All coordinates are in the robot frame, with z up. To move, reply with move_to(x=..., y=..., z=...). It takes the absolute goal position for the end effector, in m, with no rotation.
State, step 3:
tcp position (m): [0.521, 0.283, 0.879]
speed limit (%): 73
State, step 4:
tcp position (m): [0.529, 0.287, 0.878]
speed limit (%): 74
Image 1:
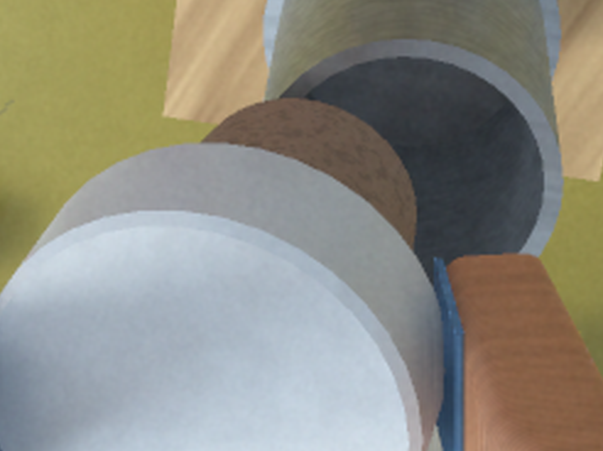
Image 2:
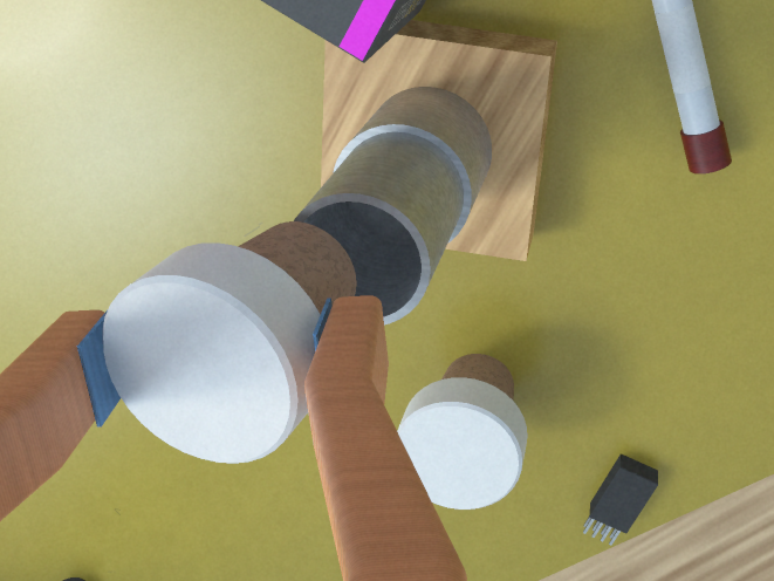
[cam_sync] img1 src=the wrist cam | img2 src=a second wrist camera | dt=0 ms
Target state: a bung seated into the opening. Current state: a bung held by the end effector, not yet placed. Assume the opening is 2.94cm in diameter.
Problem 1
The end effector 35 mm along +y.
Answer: move_to(x=0.529, y=0.322, z=0.878)
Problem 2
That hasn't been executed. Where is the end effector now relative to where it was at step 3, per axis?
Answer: [0.008, 0.004, -0.001]
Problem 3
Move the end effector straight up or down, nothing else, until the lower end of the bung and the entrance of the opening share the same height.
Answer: move_to(x=0.529, y=0.287, z=0.875)
